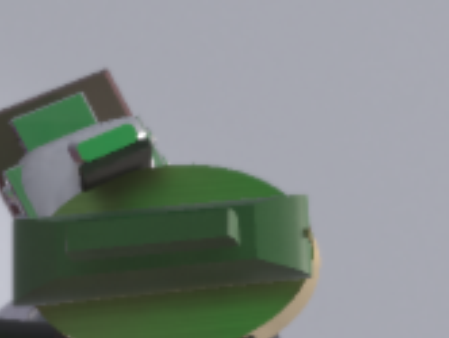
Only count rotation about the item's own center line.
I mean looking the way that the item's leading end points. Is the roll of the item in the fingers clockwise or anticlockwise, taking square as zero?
Anticlockwise
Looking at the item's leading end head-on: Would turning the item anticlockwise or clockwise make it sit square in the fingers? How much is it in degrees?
Anticlockwise, 23°
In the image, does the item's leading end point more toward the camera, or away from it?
Toward
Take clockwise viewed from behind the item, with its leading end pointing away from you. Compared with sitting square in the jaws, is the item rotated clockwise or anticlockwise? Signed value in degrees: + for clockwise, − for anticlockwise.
-23
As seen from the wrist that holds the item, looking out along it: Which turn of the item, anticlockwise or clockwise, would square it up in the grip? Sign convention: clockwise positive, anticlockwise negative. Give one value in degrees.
23
